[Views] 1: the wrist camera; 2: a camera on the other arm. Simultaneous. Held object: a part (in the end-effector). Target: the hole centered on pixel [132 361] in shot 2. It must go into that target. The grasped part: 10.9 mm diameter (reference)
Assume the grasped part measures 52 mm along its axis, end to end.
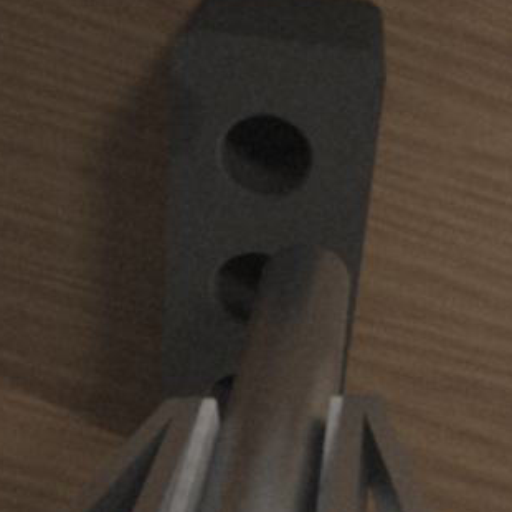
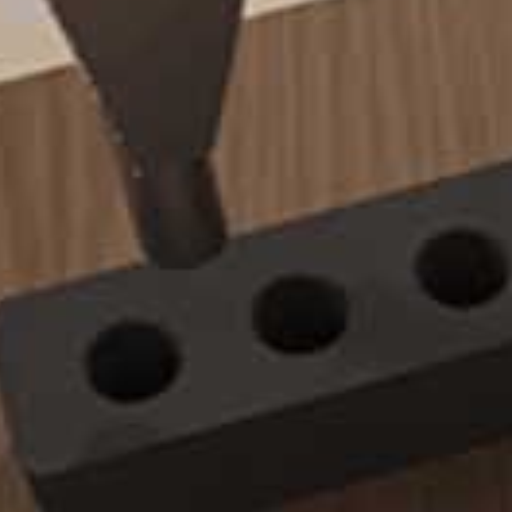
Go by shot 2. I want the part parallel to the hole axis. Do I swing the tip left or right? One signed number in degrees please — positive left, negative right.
0

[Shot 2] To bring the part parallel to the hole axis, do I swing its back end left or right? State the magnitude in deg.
0 deg

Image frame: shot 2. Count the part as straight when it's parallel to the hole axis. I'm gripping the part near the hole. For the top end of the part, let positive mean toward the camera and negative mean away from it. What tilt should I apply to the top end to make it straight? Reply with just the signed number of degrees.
-2

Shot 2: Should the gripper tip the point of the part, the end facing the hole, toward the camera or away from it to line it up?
Toward the camera

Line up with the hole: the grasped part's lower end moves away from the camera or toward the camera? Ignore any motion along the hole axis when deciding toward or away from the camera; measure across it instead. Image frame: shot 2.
Toward

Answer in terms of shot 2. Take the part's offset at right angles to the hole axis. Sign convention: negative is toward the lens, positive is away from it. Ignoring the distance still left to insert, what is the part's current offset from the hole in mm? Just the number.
7.0

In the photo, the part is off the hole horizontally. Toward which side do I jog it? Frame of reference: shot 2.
The left side
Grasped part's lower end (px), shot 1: (305, 281)
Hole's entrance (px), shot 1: (264, 157)
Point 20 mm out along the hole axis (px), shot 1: (244, 238)
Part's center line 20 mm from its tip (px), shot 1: (285, 392)
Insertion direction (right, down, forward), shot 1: [-0.03, -0.42, 0.90]
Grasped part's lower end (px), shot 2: (183, 232)
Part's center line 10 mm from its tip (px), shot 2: (169, 182)
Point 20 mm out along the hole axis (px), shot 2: (99, 264)
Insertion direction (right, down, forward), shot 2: [0.02, 0.49, 0.87]
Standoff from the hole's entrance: 12.4 mm
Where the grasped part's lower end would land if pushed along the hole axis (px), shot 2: (200, 293)
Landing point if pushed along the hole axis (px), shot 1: (311, 229)

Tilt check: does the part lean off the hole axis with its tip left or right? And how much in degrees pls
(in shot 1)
2 deg right

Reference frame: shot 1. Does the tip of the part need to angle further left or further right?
Further left
